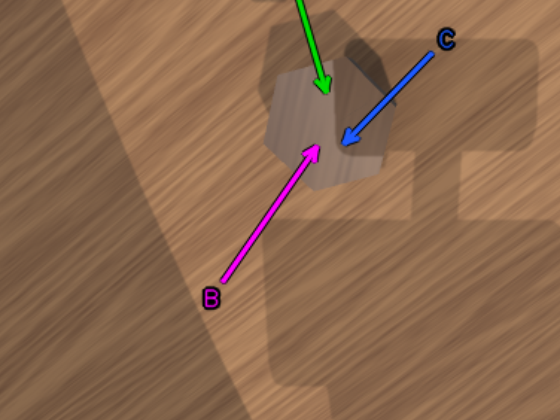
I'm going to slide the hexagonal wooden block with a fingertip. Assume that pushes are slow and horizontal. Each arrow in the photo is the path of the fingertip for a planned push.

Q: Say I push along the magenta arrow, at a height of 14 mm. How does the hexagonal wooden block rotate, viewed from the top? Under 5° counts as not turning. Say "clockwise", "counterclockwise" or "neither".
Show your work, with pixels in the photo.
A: The push goes from (223, 281) to (316, 147).
In the photo, it goes mostly up.
The center of mass is at (333, 122).
The push's line passes through the center of mass.
Pushing up, through the center of mass, slides it with almost no turn.
Answer: neither
